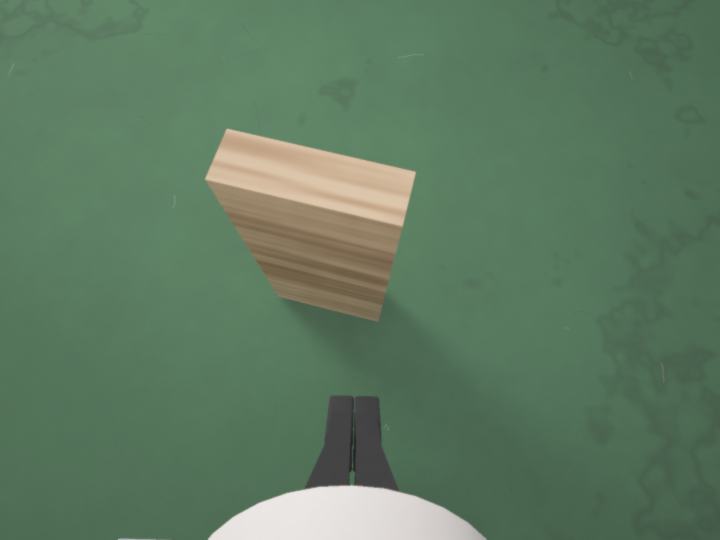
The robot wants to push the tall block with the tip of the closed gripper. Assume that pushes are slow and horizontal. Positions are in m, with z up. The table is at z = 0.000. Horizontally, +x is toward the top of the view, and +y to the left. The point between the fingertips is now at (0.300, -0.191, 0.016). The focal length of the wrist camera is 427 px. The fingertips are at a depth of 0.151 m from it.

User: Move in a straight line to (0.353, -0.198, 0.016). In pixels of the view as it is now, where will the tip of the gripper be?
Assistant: (373, 270)

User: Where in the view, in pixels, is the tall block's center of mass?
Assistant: (325, 254)

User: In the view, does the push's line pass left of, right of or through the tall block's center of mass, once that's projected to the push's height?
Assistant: Right of it

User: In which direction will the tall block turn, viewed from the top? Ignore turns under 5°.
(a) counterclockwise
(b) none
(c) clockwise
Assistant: a

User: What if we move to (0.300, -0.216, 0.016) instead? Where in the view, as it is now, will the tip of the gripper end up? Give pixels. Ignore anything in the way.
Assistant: (425, 413)

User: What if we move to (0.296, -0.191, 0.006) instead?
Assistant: (353, 423)

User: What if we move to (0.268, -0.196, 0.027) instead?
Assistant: (370, 522)
